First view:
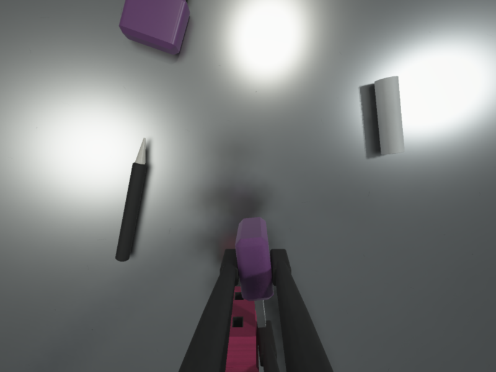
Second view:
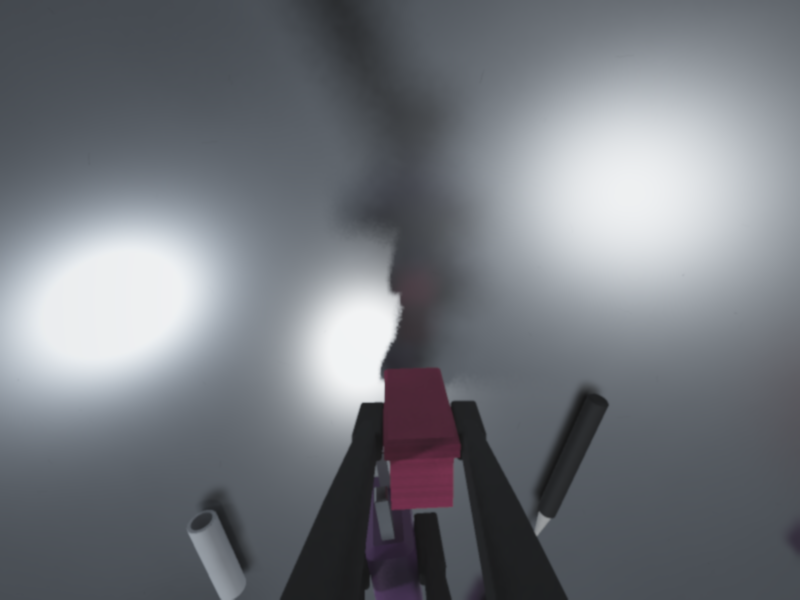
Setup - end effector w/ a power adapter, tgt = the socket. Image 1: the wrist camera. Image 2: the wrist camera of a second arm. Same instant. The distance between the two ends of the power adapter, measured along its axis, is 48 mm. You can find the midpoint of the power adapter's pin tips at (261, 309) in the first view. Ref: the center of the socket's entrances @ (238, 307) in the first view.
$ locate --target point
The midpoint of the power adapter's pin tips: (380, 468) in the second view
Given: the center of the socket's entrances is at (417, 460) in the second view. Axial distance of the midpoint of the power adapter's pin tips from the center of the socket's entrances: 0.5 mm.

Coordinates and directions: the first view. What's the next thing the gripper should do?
Tilt the power adapter's rear end 6° to the right, pivoting on its tip. Move the power adapter 12.6 mm to the left and 2.4 mm away from the viewer. Then push it straight in.
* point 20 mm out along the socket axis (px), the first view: (237, 274)
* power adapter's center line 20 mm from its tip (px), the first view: (257, 276)
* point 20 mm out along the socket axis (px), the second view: (418, 508)
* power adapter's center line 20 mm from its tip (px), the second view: (388, 515)
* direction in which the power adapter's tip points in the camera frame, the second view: [-0.13, -0.94, -0.32]
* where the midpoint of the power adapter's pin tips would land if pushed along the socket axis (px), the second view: (380, 467)
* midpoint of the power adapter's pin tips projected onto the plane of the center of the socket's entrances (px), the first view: (261, 310)

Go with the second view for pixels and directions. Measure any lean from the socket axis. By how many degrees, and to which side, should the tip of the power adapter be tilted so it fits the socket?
6° to the right

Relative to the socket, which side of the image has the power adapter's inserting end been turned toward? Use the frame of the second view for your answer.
Left

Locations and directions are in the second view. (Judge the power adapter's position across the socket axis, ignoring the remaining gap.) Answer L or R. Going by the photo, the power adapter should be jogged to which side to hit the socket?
R

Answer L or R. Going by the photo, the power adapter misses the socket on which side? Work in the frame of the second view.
L
